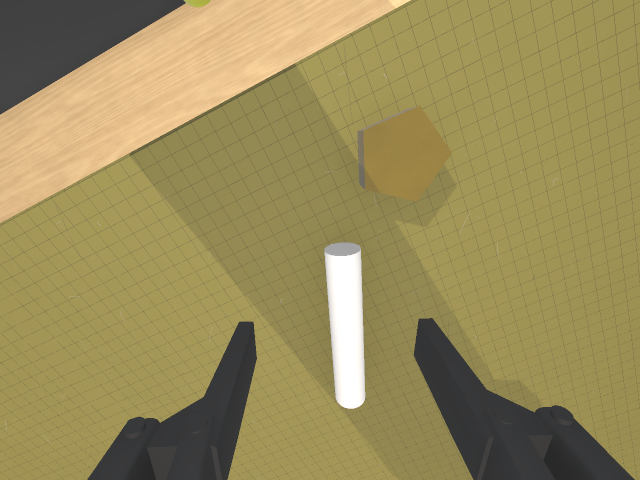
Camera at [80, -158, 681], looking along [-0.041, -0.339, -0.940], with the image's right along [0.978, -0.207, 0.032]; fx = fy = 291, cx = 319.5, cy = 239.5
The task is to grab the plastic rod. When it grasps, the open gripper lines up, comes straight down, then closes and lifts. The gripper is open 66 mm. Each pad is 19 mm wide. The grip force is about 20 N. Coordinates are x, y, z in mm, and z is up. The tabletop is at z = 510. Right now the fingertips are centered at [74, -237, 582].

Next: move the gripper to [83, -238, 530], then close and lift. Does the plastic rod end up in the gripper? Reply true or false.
false

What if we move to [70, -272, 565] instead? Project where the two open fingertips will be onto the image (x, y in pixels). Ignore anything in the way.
[273, 374] and [403, 371]
